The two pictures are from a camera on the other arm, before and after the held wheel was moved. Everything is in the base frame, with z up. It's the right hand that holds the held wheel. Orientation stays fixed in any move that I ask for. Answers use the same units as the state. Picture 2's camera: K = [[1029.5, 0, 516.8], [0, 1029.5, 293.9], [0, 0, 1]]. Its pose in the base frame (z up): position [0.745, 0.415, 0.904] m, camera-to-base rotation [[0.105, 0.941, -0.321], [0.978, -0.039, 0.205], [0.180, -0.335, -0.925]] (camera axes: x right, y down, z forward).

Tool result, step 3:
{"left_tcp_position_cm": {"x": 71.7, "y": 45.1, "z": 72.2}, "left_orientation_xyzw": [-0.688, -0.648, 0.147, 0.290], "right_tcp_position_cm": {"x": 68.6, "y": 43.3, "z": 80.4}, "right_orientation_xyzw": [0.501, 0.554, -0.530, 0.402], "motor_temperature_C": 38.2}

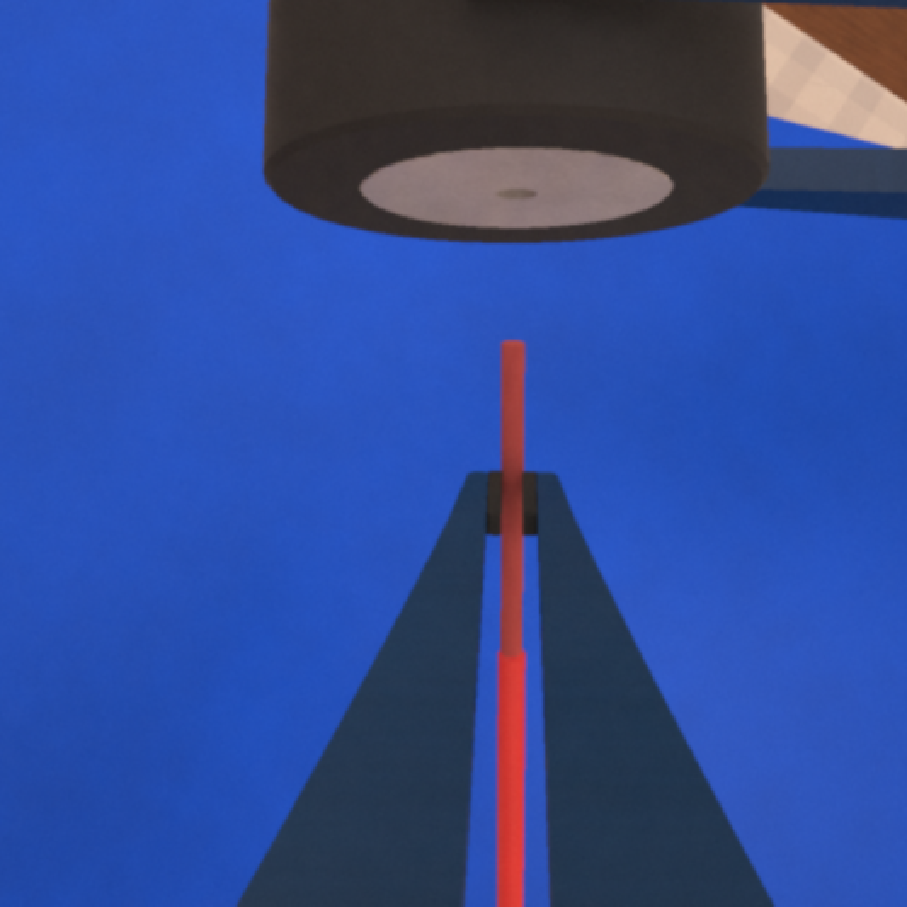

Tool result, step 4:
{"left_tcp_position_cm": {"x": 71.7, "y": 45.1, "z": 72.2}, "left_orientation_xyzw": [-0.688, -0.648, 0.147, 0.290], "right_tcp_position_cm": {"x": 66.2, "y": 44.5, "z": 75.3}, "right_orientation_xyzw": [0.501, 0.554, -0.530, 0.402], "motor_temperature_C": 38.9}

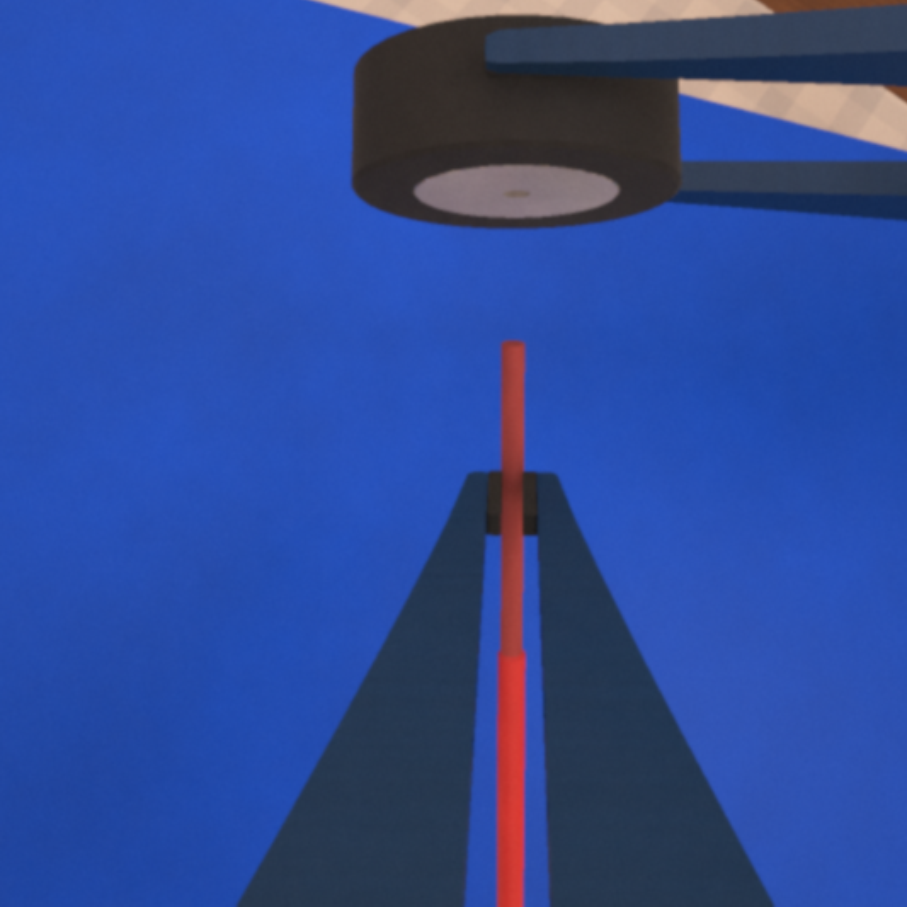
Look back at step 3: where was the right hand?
{"x": 68.6, "y": 43.3, "z": 80.4}

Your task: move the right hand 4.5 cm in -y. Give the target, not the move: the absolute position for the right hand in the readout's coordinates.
{"x": 66.2, "y": 40.0, "z": 75.3}
